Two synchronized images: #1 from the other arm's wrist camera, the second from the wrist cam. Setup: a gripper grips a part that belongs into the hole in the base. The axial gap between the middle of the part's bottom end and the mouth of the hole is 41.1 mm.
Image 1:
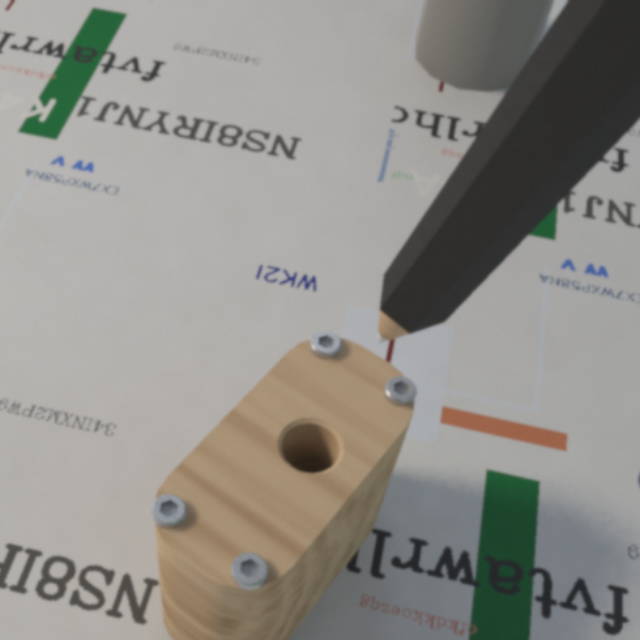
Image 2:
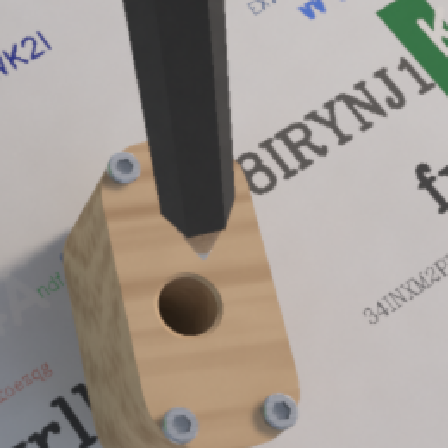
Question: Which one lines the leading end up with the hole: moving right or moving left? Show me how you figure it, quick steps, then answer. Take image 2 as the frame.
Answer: Leading end at (203,256), hole at (188,305)
Gap along the axis ≈ 41.1 mm
Pushed straight in, it lands at (146,312)
Its miss has a component of 43.2 px left
Scale that way ≈ 5.12 px/mm
Offset = 43.2 / 5.12 = 8.4 mm
Answer: Right
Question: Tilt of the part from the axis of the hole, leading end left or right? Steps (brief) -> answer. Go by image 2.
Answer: Leading end at (203,256)
50 mm back along its center line: (184,88)
If it were straight, that would be at (319,146)
The difference has a component of 119.1 px left
At about 8.26 px/mm, that's 119.1 / 8.26 = 14.4 mm
Its back end leans asin(14.4 / 50) = 17° that way, so its leading end points right
Answer: Right
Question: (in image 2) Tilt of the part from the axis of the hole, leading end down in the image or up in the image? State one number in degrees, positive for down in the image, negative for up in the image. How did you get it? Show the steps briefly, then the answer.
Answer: Leading end at (203,256)
50 mm back along its center line: (184,88)
If it were straight, that would be at (319,146)
The difference has a component of 67.7 px up in the image
At about 7.71 px/mm, that's 67.7 / 7.71 = 8.8 mm
Its back end leans asin(8.8 / 50) = 10° that way, so its leading end points down in the image
Answer: 10
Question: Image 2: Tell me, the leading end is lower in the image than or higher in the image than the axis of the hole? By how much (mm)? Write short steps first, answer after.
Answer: Leading end at (203,256), hole at (188,305)
Gap along the axis ≈ 41.1 mm
Pushed straight in, it lands at (146,312)
Its miss has a component of 6.5 px down in the image
Scale that way ≈ 5.06 px/mm
Offset = 6.5 / 5.06 = 1.3 mm
Answer: Lower, 1.3 mm
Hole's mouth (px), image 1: (310,445)
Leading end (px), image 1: (380,339)
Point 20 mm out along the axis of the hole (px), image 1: (322,388)
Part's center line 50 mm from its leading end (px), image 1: (502,189)
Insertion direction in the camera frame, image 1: [-0.04, 0.57, 0.82]
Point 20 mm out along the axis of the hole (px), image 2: (217,280)
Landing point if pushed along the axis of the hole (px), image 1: (346,468)
